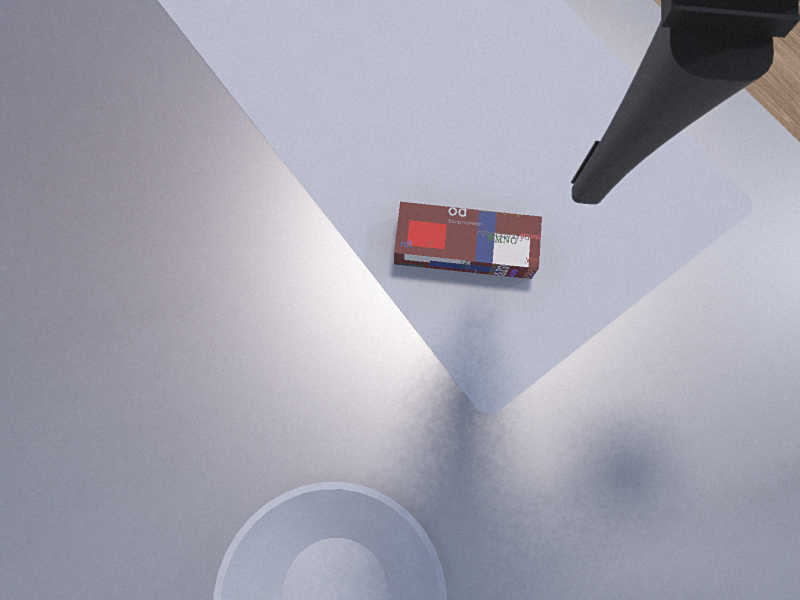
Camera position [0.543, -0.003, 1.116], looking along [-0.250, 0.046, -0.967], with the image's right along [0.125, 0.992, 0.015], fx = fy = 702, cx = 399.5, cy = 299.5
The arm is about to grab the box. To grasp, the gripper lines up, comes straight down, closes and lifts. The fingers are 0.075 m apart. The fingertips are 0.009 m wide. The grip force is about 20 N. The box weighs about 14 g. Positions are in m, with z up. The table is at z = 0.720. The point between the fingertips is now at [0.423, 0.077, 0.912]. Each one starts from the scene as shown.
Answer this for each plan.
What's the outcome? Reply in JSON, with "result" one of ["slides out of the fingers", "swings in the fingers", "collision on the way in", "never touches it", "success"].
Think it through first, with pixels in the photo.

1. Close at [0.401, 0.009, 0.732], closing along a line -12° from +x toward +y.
Open fingertips: [373, 292] and [386, 171]
Their height above the table: 0.012 m
Way in: clear.
Between the pads: nothing. They close 0.005 m to the side of it.
Answer: {"result": "never touches it"}

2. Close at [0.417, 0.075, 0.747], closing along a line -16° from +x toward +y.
Open fingertips: [493, 297] and [509, 172]
Their height above the table: 0.027 m
Way in: clear.
Between the pads: nothing. They close 0.006 m short of it.
Answer: {"result": "never touches it"}

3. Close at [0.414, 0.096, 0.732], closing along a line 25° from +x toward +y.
Open fingertips: [495, 183] and [569, 287]
Their height above the table: 0.012 m
Way in: clear.
The fingers overlap it by 0.010 m from their tips.
They meet a corner or a slope.
That's too steep for friction to hold.
Answer: {"result": "slides out of the fingers"}

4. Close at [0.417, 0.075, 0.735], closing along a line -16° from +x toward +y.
Open fingertips: [488, 303] and [505, 181]
Their height above the table: 0.015 m
Way in: clear.
The fingers overlap it by 0.007 m from their tips.
Width at the pads: 0.031 m
Once gripped, the pads press on it head-on.
Weight: about 14 g
Center of mass: [466, 240], 0.017 m horizontally from the middle of where it's gripped
The pads can hold that.
Answer: {"result": "success"}

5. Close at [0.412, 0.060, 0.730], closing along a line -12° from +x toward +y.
Open fingertips: [465, 301] and [473, 180]
Their height above the table: 0.010 m
Way in: clear.
The fingers overlap it by 0.011 m from their tips.
Width at the pads: 0.030 m
Once gripped, the pads press on it head-on.
Weight: about 14 g
Center of mass: [466, 240], 0.002 m horizontally from the middle of where it's gripped
The pads can hold that.
Answer: {"result": "success"}

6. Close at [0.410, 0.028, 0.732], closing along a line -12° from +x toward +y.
Open fingertips: [409, 302] and [420, 180]
Their height above the table: 0.012 m
Way in: clear.
The fingers overlap it by 0.009 m from their tips.
Width at the pads: 0.031 m
Once gripped, the pads press on it head-on.
Weight: about 14 g
Center of mass: [466, 240], 0.030 m horizontally from the middle of where it's gripped
The pads can hold that.
Answer: {"result": "success"}
